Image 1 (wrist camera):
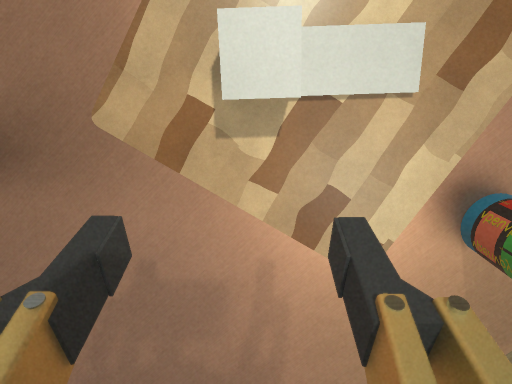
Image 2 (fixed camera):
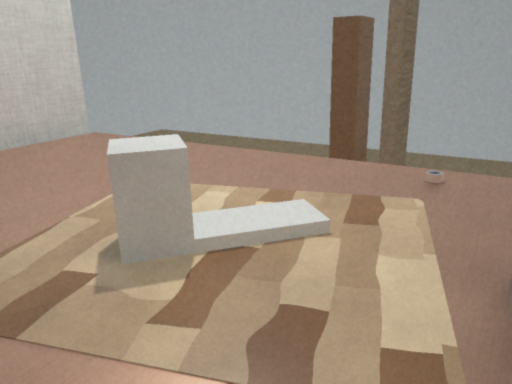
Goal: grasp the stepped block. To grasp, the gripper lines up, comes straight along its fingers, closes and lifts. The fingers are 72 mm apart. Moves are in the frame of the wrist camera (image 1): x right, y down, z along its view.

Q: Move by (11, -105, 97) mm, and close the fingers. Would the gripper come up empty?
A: No

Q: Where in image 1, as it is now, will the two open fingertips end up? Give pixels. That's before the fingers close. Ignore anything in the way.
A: (203, 55) and (313, 55)
